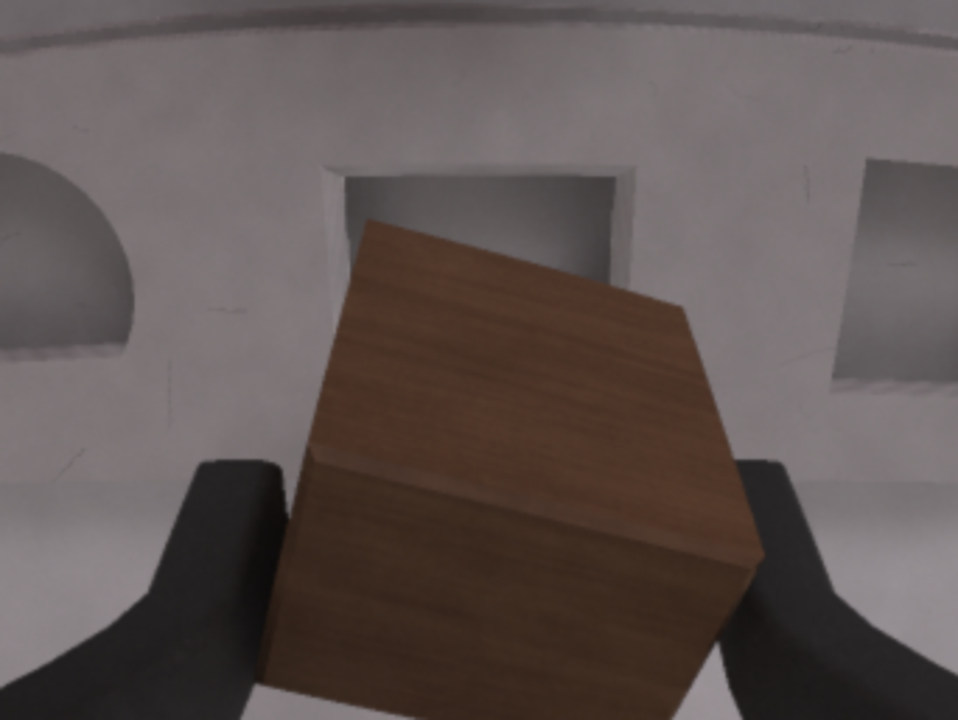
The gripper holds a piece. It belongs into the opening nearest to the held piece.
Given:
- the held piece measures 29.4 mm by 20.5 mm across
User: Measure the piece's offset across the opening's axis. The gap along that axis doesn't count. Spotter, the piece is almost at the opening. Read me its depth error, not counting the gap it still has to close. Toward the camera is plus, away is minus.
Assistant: +3.9 mm
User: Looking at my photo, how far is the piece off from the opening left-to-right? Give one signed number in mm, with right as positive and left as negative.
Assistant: +1.7 mm
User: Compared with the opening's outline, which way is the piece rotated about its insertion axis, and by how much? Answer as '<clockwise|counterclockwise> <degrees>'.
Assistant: clockwise 17
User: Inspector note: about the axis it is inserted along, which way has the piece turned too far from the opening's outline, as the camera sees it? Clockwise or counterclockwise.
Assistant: clockwise
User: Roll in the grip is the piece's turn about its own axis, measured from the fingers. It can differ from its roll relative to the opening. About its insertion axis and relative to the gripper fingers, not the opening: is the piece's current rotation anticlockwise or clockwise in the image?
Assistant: clockwise
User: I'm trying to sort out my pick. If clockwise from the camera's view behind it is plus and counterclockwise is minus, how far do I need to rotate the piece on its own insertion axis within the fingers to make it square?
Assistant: -17°
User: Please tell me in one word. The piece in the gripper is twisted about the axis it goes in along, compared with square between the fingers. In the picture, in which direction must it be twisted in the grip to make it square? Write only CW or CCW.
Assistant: CCW
